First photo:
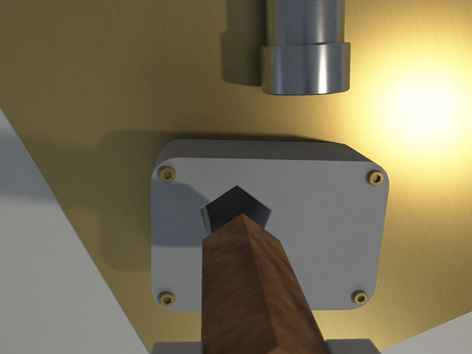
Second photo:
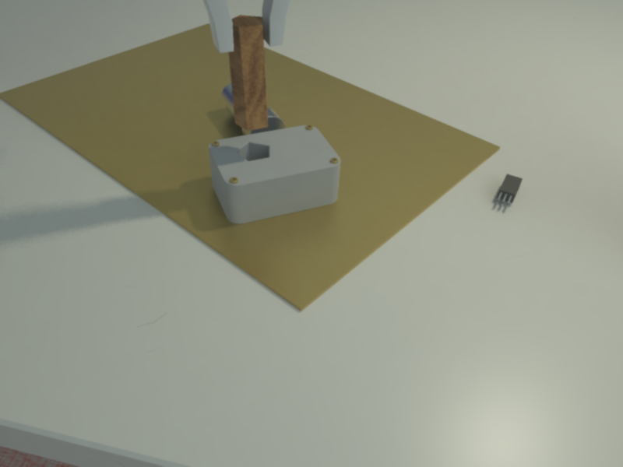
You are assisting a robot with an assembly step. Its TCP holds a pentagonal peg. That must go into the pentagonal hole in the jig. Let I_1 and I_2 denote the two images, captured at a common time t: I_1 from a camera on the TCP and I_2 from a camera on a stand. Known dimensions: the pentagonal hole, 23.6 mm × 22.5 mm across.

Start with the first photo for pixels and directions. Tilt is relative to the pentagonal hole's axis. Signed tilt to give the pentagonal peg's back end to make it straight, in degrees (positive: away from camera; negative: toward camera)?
+3°
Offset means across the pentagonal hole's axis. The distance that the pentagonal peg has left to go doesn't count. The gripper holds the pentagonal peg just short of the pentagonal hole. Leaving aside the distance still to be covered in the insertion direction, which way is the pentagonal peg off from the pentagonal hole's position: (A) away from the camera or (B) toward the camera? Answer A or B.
A
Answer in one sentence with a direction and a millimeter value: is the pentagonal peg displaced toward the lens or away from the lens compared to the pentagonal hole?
It is displaced 0.7 mm away from the lens.
